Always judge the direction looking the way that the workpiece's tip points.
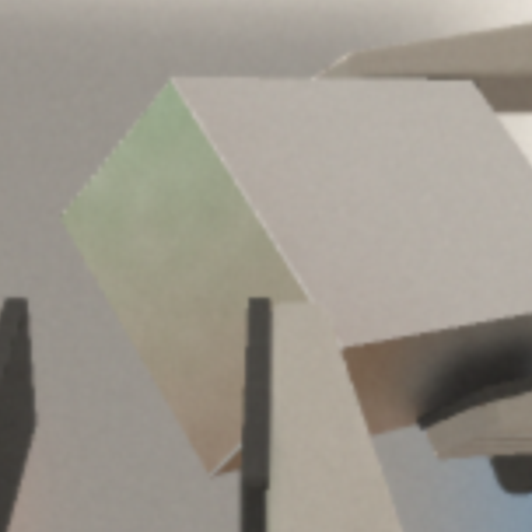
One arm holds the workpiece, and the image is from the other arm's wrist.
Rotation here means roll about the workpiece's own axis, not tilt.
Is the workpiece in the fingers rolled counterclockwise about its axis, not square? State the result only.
No
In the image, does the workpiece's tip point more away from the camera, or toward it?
Toward
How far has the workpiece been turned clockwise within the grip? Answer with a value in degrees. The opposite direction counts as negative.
14
